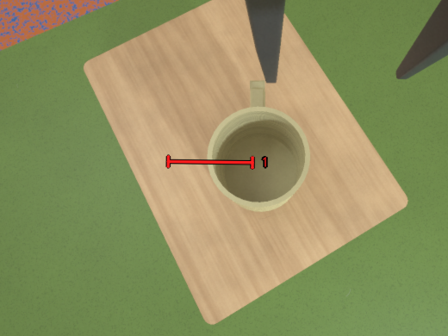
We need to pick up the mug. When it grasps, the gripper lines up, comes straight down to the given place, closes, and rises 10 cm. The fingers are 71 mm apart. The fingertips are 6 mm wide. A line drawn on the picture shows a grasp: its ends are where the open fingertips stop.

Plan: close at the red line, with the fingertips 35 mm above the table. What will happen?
It's held firmly, and lifts cleanly.
